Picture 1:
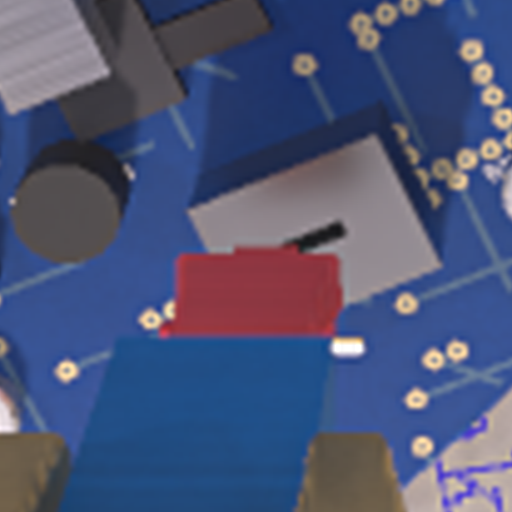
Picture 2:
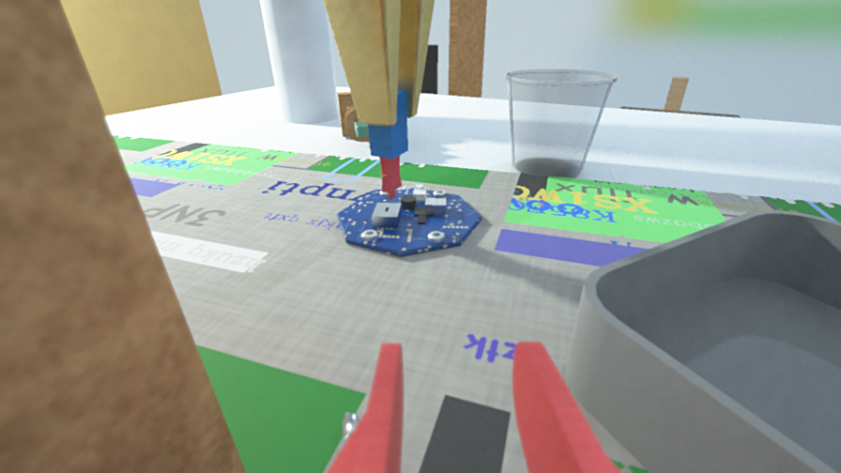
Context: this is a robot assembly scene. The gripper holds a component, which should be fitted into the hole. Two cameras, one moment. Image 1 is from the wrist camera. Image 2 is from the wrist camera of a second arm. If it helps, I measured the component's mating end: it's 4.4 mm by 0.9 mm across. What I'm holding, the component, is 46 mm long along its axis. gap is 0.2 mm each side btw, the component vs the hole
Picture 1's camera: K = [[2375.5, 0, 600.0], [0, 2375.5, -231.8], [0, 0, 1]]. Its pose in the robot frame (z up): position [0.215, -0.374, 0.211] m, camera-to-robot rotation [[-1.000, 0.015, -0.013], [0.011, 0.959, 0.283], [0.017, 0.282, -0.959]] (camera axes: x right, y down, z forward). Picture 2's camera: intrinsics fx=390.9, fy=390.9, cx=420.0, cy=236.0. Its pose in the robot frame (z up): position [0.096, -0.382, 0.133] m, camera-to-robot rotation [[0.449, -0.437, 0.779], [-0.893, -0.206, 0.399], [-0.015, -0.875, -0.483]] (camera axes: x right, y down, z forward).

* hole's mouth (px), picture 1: x=314, y=239
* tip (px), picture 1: x=266, y=251
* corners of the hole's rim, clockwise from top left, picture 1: x=280, y=243, x=341, y=219, x=349, y=235, x=288, y=259
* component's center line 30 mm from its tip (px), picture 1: x=208, y=503
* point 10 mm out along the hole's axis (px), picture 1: x=300, y=309
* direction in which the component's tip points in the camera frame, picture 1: [-0.02, -0.29, 0.96]
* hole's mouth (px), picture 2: x=386, y=209
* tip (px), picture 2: x=392, y=198
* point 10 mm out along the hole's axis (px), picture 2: x=385, y=189
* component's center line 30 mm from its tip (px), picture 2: x=388, y=132
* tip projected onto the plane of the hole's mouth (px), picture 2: x=393, y=207
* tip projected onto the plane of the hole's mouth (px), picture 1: x=274, y=219
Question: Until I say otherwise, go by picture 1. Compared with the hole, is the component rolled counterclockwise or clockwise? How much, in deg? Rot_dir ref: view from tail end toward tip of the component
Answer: clockwise, 24°
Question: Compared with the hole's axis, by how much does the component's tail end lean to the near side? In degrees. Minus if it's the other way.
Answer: 0
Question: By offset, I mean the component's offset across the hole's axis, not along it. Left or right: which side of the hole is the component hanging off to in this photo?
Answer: left
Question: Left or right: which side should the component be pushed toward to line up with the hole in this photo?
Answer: right
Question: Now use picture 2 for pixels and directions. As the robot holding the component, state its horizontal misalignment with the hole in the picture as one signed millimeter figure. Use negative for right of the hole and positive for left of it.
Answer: -2.9 mm
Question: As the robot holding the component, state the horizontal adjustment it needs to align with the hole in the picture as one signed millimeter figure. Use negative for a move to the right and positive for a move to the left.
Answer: +2.9 mm
